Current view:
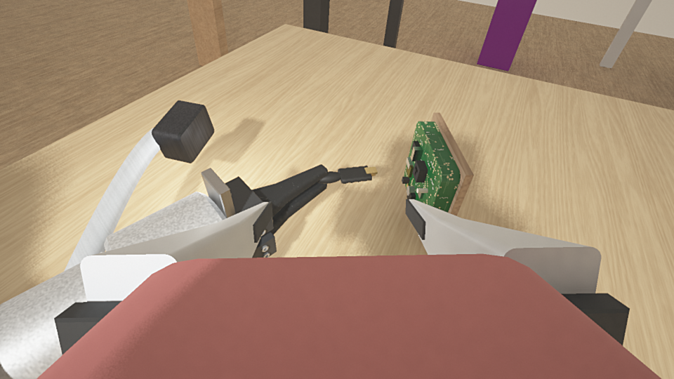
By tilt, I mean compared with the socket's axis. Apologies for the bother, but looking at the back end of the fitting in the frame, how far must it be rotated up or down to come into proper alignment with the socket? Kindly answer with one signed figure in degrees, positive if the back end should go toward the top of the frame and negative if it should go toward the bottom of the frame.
+7°
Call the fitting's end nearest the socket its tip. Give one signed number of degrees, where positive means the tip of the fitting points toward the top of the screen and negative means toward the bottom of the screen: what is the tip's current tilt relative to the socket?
7
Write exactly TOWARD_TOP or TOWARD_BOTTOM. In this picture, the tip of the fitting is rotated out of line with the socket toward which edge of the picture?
TOWARD_TOP
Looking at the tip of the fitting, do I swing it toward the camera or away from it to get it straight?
Toward
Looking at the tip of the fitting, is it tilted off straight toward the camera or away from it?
Away
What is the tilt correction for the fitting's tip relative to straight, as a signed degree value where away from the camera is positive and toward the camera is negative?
-10°
